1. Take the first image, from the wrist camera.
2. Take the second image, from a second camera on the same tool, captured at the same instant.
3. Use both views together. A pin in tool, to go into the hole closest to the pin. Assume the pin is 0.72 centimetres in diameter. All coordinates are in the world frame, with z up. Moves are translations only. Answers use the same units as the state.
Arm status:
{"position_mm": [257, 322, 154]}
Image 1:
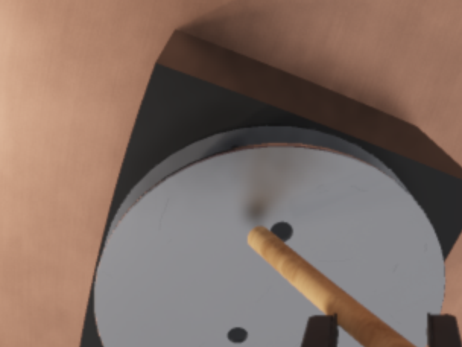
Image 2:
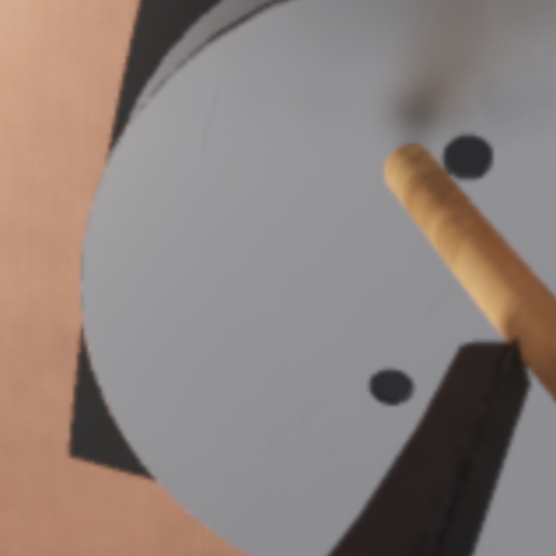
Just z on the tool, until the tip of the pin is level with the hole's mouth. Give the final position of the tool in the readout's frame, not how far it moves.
[257, 322, 147]
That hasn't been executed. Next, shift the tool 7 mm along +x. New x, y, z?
[264, 322, 154]
